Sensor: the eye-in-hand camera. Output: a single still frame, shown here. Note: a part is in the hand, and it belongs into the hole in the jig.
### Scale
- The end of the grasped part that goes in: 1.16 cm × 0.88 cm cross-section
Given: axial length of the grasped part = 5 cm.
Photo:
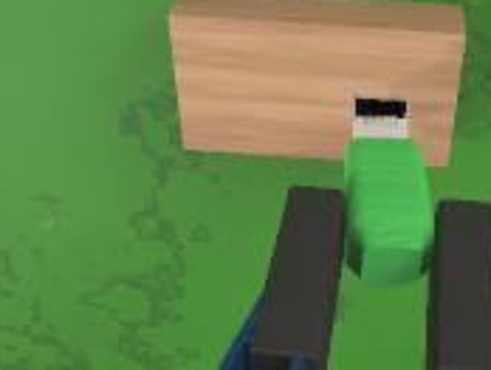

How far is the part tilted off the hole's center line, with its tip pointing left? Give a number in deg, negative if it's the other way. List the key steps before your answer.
Tip at (379, 129)
50 mm back along its center line: (391, 266)
If it were straight, that would be at (370, 270)
The difference has a component of 20.4 px right
At about 5.41 px/mm, that's 20.4 / 5.41 = 3.8 mm
Its rear end leans asin(3.8 / 50) = 4° that way, so its tip points left
Final answer: +4
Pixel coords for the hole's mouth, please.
(380, 112)
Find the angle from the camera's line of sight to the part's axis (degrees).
30°
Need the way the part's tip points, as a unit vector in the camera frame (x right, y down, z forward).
[-0.03, -0.65, 0.76]
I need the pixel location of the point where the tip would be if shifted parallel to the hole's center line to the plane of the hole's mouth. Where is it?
(380, 112)
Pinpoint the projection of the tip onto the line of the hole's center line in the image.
(379, 130)
